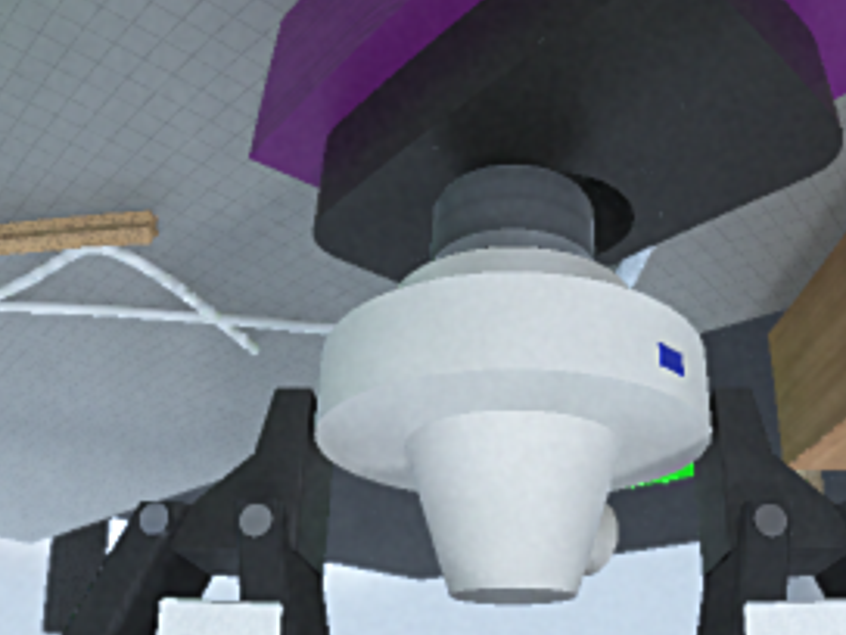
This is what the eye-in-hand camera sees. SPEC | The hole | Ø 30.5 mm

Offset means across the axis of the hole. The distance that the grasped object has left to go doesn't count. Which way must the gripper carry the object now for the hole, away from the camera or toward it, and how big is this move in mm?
Away from the camera, 14.5 mm.

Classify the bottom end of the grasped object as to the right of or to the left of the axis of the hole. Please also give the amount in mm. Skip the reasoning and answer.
left, 7.1 mm

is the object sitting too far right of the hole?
no

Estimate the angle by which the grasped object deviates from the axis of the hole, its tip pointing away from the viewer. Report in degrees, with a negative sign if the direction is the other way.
0

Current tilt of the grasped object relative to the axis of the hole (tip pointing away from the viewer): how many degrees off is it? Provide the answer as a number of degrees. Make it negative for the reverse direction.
0

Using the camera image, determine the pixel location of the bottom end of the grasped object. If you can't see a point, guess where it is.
(513, 210)

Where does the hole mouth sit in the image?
(553, 221)

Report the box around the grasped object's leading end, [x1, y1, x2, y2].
[437, 164, 588, 250]

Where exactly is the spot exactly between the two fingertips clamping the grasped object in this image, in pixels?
(513, 412)

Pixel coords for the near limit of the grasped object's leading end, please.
(510, 164)

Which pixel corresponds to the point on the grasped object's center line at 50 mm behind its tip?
(513, 499)

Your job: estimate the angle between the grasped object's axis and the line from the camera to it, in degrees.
55 degrees

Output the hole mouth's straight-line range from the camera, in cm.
15.4 cm

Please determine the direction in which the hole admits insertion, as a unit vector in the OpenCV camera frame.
[0.00, -0.96, 0.28]

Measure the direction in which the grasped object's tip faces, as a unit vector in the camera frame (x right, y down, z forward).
[0.00, -0.96, 0.29]

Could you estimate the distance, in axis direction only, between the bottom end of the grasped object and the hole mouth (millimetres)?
7.6 mm

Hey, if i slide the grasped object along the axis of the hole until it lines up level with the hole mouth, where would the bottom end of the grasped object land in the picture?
(513, 175)

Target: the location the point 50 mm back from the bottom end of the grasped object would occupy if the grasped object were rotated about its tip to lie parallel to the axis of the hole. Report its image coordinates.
(513, 500)
